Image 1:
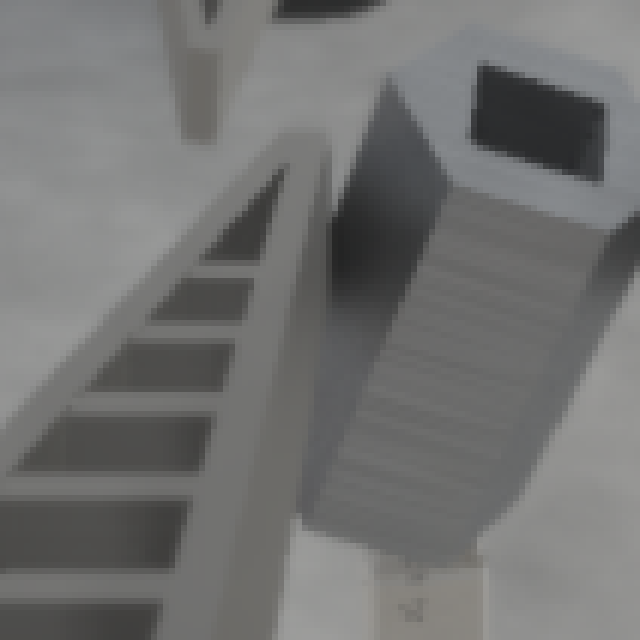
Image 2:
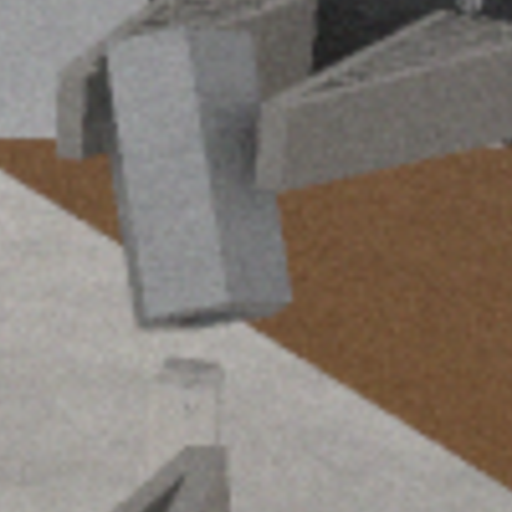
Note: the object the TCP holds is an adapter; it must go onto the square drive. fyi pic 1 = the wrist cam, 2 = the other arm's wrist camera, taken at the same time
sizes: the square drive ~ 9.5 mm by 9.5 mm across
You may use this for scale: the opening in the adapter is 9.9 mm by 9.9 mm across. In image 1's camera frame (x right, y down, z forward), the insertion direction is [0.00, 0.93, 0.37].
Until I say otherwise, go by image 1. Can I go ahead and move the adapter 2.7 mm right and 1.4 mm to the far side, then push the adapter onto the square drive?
Not yet. Tilt the adapter's back end 18.1° left and 19.2° to the far side, pivoting on its bottom. Turn it 12.0° counterclockwise, as seen from its back end. Then make that move, and guide it straight on.
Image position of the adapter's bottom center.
(387, 462)
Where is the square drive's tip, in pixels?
(421, 526)
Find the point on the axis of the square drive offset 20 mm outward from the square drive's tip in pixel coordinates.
(418, 304)
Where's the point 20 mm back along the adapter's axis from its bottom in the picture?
(466, 287)
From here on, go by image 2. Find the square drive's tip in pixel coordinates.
(188, 365)
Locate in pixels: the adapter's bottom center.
(213, 317)
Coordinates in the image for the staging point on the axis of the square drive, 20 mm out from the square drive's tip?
(198, 219)
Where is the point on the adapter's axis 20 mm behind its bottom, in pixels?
(190, 170)
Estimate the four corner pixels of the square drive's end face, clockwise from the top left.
(163, 353), (220, 360), (213, 376), (154, 369)
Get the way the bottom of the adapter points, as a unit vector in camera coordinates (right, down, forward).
[0.15, 0.99, 0.00]
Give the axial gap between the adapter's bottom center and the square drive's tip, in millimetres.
6.7
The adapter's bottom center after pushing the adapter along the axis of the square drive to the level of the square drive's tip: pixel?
(210, 365)
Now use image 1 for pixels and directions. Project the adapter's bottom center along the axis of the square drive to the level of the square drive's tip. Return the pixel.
(389, 536)
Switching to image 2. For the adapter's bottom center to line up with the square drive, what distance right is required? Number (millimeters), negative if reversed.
-3.0
